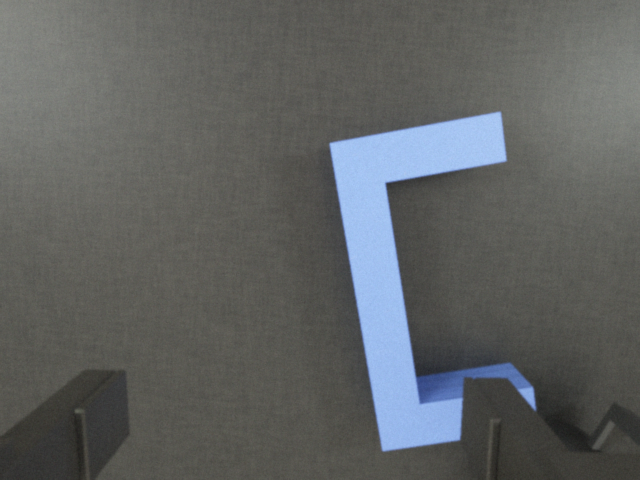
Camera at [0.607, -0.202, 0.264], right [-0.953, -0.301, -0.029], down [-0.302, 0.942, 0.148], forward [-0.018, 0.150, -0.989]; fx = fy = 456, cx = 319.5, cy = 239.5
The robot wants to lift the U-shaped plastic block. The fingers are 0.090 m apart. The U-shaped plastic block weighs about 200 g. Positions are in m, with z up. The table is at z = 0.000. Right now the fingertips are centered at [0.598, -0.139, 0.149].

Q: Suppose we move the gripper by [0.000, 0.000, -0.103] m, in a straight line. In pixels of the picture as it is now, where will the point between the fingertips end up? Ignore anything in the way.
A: [311, 299]

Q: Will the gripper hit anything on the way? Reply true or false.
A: false

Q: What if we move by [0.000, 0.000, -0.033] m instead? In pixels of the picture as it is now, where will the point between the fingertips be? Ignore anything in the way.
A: [301, 357]

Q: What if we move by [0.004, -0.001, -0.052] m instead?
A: [295, 332]
